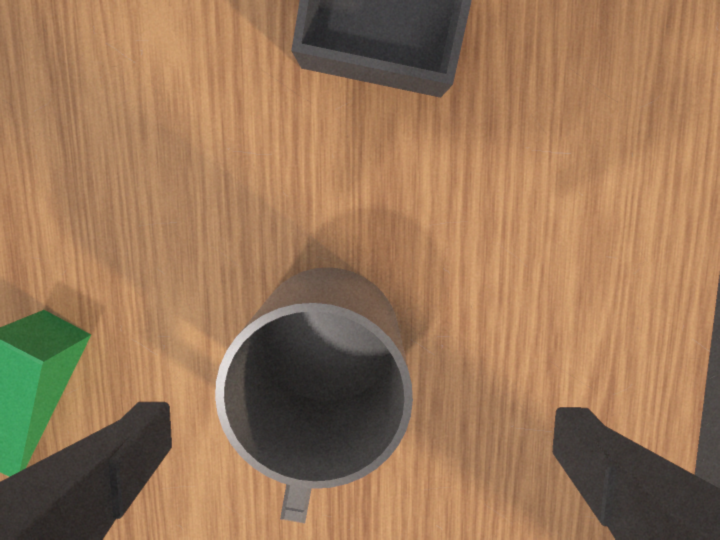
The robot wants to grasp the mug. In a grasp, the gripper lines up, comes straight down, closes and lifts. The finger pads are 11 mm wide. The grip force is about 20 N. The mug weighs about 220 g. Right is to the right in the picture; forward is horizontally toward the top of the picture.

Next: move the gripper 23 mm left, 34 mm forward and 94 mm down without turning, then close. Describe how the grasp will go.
The fingers miss it, and close on air.

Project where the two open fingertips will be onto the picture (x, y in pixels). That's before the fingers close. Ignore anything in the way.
[194, 252] and [427, 255]
